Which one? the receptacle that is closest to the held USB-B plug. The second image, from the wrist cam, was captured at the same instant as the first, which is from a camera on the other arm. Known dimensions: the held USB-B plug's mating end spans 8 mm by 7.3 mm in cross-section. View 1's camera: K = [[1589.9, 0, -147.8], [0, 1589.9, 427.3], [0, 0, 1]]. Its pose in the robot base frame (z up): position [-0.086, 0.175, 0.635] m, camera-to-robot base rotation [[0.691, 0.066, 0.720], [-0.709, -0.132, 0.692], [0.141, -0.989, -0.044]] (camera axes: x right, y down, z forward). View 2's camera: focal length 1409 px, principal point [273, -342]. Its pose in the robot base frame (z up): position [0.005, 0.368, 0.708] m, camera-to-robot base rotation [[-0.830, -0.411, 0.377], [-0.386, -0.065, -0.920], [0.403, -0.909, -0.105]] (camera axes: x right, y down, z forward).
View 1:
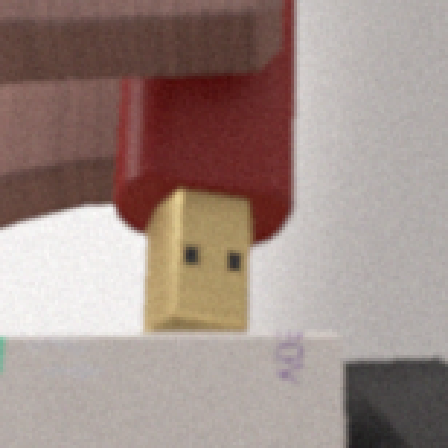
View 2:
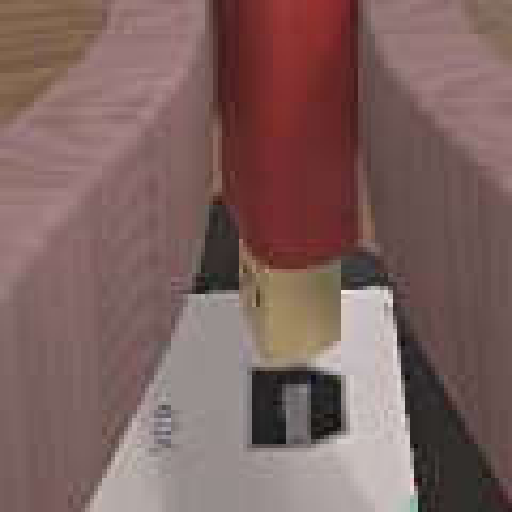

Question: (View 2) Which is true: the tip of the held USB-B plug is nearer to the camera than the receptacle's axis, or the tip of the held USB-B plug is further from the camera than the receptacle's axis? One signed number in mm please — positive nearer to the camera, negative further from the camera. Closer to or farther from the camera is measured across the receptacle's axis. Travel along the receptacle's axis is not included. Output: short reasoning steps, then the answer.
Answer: View 2: tip at [292, 330], receptacle at [296, 405]
View 1: tip at [198, 340], receptacle at [142, 384]
Let g be the gap along the axis, d the offset away from view 2's camera, and s the offset to the right in view 2
s ≈ -0.2 mm
In view 2 it looks 6.0 mm out along the axis: 0.73 g + 0.69 d = 6.0
In view 1 it looks 4.3 mm across the axis (right is positive): 1.0 d - 0.1 s = 4.3
Solving: g = 4.2 mm, d = 4.3 mm
Answer: -4.3

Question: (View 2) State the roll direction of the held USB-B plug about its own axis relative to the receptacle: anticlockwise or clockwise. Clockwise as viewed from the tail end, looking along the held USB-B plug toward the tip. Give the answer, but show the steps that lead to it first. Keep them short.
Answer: Across its tip, its midline runs from [254, 340] to [330, 320]
Matched to the receptacle, that would run from [252, 331] to [333, 329]
So it's rolled about 18° anticlockwise
Answer: Anticlockwise
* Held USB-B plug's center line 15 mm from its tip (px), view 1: [203, 186]
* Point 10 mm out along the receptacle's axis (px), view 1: [147, 278]
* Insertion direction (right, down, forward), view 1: [-0.12, 0.90, -0.41]
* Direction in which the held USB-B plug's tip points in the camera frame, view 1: [-0.12, 0.90, -0.41]
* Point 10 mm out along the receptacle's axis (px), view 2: [294, 310]
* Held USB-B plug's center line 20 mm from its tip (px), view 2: [287, 137]
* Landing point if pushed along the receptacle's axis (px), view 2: [293, 368]
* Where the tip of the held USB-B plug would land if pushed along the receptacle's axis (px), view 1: [196, 385]

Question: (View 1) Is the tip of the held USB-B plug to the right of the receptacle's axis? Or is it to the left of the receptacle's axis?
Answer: Right

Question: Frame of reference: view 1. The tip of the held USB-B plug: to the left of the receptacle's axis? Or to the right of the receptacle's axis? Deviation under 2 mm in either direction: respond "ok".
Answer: Right
